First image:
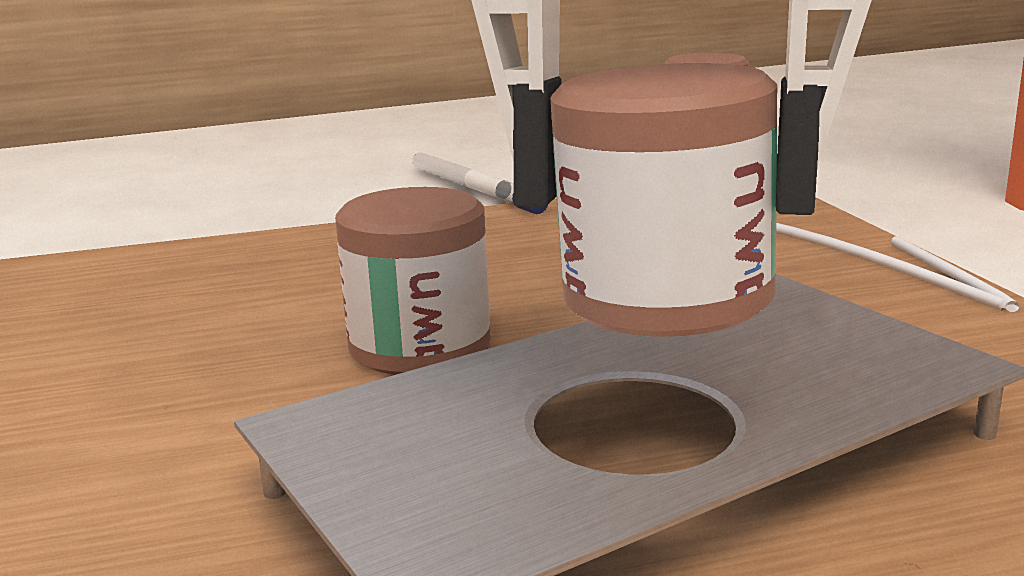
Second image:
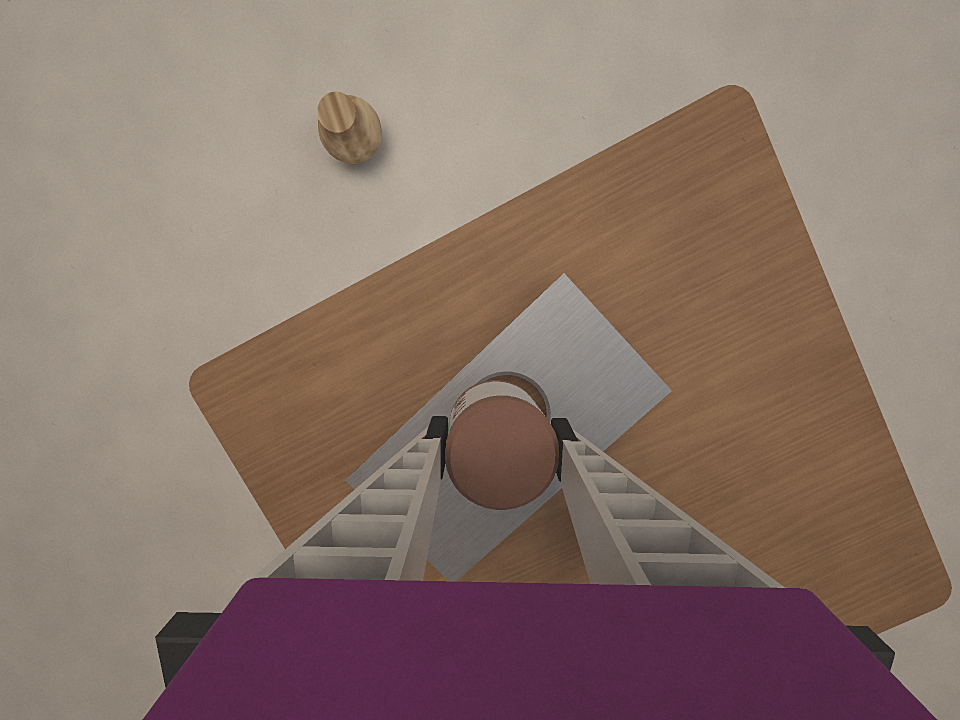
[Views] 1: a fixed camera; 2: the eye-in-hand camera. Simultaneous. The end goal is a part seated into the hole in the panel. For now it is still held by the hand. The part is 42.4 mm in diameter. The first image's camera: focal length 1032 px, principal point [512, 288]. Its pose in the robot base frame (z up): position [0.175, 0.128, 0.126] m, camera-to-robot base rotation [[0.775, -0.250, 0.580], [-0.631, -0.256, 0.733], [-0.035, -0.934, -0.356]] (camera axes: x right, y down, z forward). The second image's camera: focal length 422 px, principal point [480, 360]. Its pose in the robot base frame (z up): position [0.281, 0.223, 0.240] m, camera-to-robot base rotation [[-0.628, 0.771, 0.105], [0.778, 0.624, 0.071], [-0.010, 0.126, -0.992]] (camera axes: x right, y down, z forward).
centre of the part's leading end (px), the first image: [668, 299]
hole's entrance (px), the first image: [633, 418]
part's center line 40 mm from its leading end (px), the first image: [662, 103]
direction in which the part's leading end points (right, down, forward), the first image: [0.08, 0.94, 0.34]
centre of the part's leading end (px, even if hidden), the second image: [494, 423]
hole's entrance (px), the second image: [506, 415]
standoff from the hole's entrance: 30 mm
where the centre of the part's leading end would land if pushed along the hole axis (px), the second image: [493, 408]
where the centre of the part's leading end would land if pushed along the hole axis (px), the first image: [665, 429]

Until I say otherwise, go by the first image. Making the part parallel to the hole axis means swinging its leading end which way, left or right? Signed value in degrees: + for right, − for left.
-3

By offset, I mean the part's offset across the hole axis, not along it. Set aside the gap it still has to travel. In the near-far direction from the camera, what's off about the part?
It's too near the camera.

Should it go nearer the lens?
No

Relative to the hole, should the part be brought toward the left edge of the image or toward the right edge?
It should be brought toward the left edge.

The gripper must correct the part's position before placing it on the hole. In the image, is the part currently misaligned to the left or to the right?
To the right

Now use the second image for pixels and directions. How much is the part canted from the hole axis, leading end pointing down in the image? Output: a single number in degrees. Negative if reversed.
0
